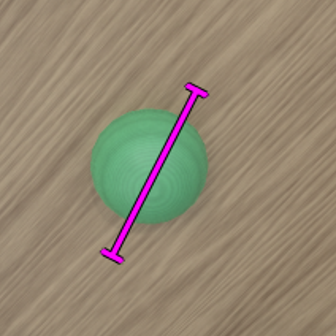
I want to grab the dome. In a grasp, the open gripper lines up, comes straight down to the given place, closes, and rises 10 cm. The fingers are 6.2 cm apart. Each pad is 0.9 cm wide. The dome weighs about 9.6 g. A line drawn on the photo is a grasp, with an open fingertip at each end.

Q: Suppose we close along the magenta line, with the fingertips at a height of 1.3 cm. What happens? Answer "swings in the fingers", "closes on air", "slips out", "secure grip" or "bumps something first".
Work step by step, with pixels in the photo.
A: Open fingertips: [112, 256] and [196, 90]
Way in: clear.
The fingers overlap it by 0.7 cm from their tips.
They meet a corner or a slope.
That's too steep for friction to hold.
Answer: slips out
